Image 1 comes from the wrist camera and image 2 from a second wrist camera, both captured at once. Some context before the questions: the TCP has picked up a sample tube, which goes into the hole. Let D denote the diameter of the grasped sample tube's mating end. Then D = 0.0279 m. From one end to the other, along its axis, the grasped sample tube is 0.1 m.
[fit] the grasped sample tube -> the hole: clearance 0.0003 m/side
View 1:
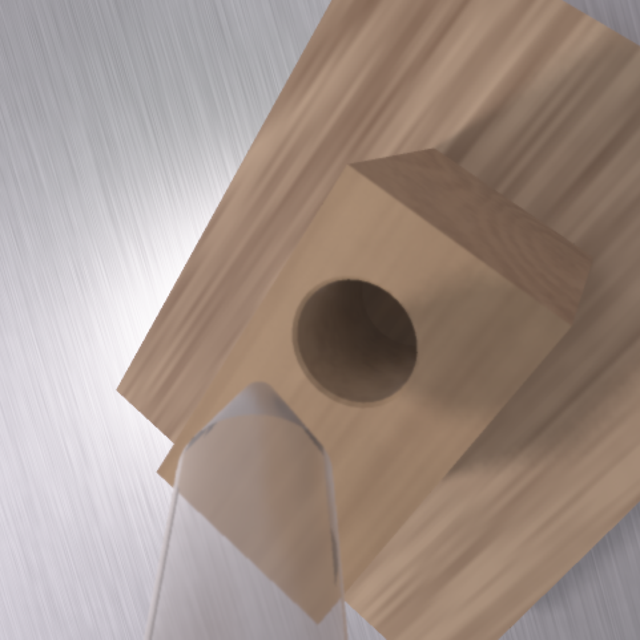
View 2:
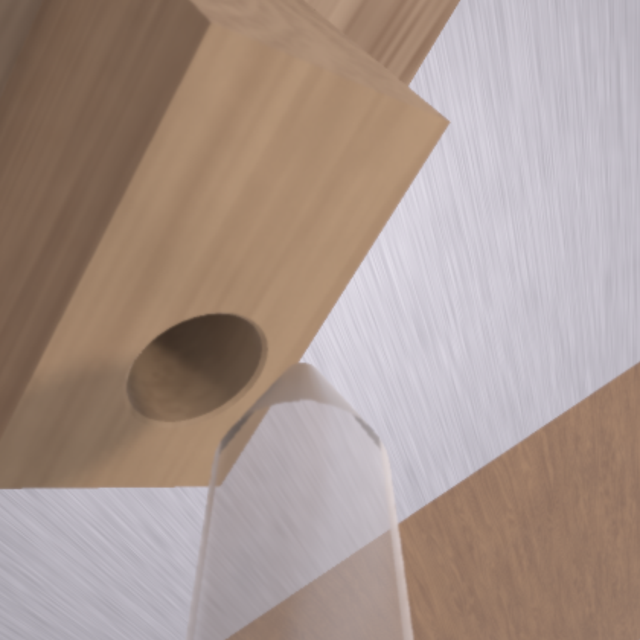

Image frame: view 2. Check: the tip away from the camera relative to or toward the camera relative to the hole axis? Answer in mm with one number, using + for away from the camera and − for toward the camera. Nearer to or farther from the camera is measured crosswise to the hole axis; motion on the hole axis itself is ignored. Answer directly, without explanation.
-4
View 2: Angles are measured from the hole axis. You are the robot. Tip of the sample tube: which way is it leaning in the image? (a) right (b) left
a
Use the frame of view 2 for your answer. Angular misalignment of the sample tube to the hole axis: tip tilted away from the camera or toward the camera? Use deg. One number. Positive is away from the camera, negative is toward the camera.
+21
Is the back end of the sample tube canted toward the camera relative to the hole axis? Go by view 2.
yes
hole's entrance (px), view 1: (353, 342)
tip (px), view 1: (259, 395)
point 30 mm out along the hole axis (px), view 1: (296, 389)
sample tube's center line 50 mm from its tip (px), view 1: (249, 596)
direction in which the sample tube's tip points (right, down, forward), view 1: [-0.01, -0.40, 0.92]
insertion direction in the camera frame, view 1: [0.43, -0.16, 0.89]
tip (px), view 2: (301, 378)
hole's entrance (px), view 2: (198, 372)
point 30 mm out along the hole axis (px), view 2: (258, 491)
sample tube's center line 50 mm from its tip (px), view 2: (300, 610)
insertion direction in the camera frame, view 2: [-0.45, -0.53, 0.71]
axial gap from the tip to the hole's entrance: 17 mm
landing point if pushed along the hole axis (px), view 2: (264, 318)
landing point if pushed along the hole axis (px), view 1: (294, 369)
